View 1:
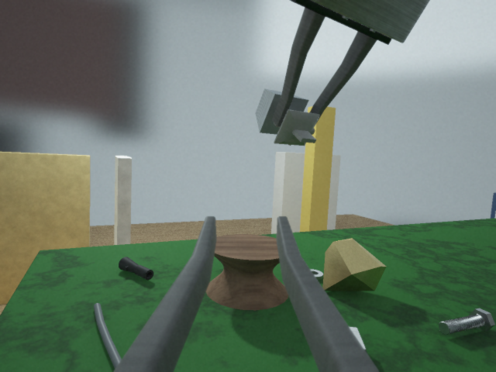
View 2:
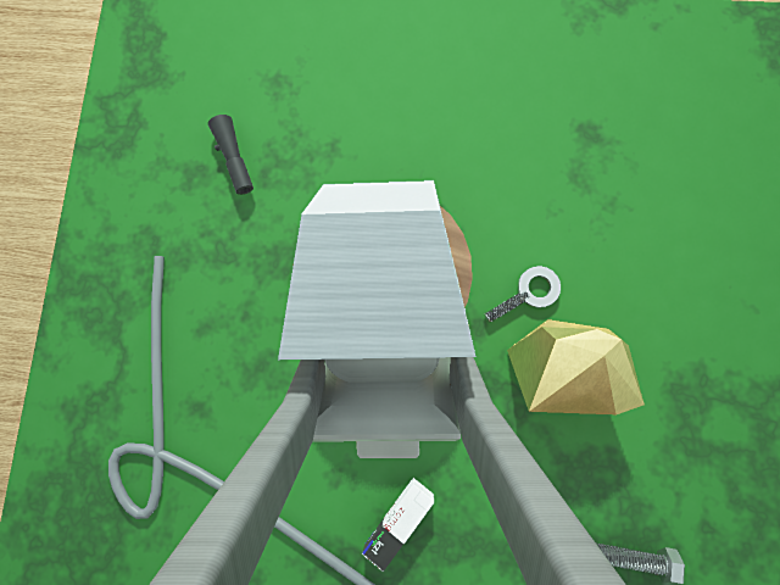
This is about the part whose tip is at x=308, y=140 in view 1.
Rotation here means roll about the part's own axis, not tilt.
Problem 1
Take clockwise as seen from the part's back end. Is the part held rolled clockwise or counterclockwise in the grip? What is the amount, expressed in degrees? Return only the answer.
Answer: 2° clockwise
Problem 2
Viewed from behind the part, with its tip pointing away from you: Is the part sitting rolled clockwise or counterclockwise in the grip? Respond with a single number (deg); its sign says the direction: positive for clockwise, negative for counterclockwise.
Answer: 2
